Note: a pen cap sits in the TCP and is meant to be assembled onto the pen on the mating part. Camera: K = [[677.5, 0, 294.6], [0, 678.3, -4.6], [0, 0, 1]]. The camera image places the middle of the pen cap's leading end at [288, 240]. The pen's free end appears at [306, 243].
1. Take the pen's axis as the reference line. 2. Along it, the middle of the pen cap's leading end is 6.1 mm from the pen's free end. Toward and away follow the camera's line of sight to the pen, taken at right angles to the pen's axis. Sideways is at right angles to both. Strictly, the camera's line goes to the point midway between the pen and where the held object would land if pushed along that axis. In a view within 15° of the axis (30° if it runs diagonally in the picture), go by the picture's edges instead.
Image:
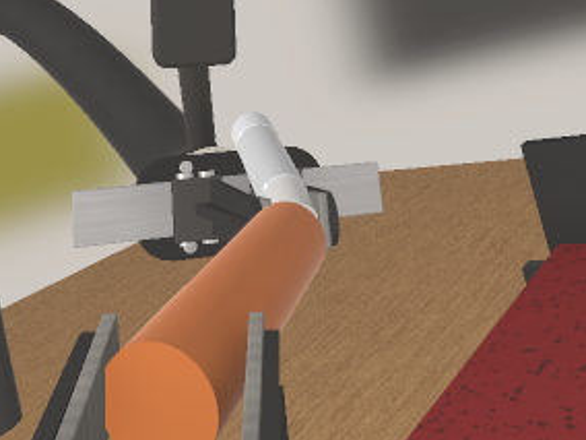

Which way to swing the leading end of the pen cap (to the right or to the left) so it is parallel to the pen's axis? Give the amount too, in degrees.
23° left
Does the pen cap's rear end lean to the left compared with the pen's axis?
Yes
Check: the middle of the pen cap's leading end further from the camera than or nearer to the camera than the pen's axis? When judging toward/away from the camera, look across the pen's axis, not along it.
Nearer
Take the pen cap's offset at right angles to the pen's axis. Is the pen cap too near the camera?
Yes
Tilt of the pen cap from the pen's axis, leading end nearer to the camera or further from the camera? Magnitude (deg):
21° further
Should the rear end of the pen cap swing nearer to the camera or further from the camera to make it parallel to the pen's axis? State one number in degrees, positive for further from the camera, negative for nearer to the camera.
21
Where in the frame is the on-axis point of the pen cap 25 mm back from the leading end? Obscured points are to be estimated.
[246, 293]
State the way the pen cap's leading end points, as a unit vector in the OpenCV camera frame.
[0.27, -0.01, 0.96]
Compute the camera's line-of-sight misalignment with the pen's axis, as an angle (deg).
33
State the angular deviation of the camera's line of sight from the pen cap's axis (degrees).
26
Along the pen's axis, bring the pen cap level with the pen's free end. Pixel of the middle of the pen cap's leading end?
[281, 225]
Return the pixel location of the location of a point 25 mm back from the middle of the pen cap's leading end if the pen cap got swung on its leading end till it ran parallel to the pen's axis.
[321, 316]
